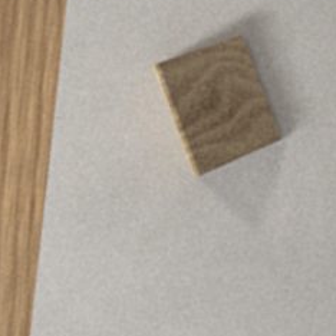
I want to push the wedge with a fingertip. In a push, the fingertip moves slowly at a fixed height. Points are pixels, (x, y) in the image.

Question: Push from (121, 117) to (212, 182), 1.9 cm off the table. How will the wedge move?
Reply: It slides, and turns counterclockwise by about 25° (seen from above).
